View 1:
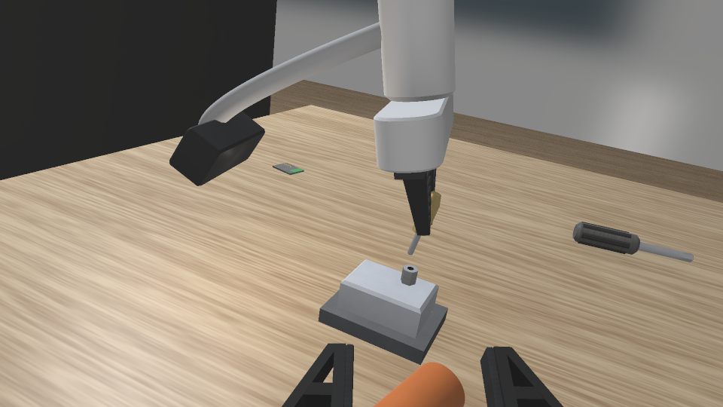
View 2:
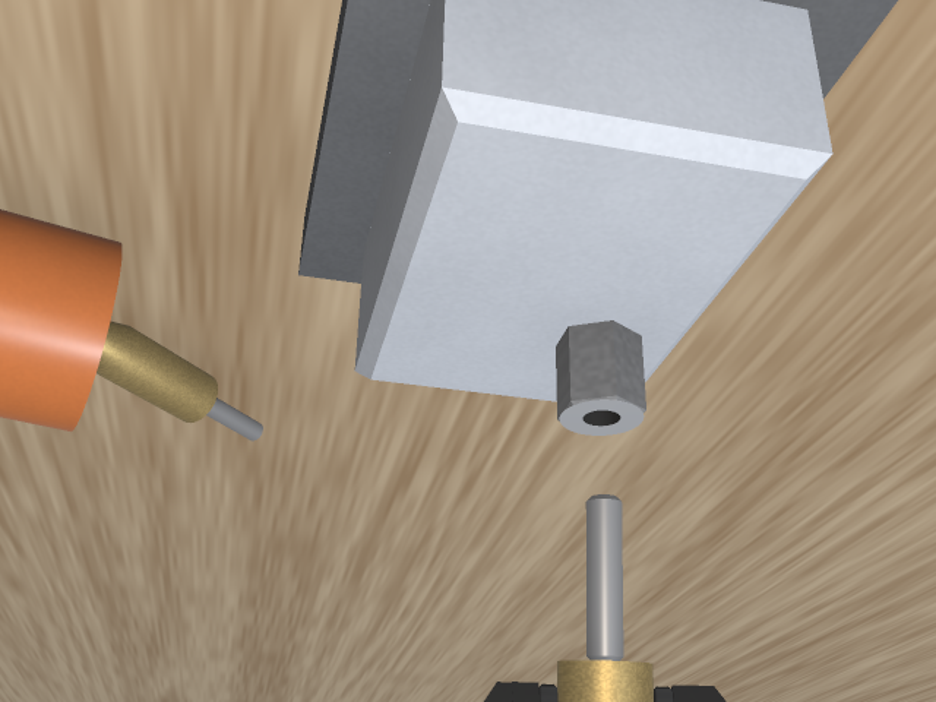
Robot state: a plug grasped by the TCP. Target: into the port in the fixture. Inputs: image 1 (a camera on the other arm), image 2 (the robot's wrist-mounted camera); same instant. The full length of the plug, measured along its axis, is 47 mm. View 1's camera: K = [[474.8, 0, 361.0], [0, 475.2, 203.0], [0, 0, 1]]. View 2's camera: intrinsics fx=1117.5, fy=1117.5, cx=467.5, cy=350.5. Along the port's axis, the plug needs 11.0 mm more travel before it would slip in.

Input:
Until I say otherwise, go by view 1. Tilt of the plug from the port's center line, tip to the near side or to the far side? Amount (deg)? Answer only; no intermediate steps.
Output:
1° to the far side
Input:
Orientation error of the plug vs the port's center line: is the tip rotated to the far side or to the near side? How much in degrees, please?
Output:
1° to the far side
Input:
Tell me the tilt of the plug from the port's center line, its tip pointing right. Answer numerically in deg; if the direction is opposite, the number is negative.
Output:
-11
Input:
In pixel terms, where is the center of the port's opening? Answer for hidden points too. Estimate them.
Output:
(410, 268)
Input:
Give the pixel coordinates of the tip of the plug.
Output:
(409, 253)
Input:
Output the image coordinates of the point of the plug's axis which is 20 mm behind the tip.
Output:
(420, 229)
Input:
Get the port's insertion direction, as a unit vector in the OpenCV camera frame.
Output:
[-0.14, 0.91, 0.38]
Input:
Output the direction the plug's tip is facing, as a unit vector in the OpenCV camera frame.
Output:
[-0.32, 0.85, 0.42]
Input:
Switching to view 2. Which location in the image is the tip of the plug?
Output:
(603, 496)
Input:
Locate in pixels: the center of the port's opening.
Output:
(601, 418)
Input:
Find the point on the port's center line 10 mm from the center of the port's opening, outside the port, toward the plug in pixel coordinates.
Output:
(605, 496)
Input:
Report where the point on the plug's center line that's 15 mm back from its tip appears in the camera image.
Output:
(604, 633)
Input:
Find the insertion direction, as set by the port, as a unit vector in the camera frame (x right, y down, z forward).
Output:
[0.02, -0.88, 0.48]
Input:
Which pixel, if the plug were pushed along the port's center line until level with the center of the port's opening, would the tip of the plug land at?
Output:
(600, 408)
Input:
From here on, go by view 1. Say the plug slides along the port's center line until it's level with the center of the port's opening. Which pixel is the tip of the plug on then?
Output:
(406, 267)
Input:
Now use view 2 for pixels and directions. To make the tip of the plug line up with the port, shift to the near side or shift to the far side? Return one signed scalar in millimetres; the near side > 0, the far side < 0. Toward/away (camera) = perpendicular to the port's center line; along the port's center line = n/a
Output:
-2.6
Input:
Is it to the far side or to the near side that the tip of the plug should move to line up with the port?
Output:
Far side
